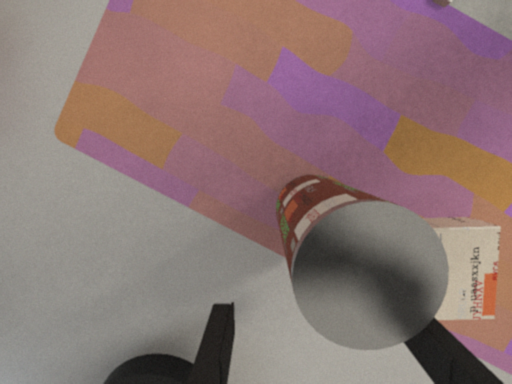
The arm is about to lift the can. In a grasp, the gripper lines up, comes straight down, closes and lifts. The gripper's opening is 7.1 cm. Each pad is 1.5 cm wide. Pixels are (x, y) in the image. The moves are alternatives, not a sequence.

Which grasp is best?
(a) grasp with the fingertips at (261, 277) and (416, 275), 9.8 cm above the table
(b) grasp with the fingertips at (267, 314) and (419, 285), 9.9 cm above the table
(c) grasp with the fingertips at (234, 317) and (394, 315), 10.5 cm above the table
(a)

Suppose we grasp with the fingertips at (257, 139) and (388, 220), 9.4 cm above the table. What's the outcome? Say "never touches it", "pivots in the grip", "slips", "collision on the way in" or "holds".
collision on the way in

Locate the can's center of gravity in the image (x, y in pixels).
(328, 230)

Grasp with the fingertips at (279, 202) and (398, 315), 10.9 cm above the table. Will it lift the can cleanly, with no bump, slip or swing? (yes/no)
yes
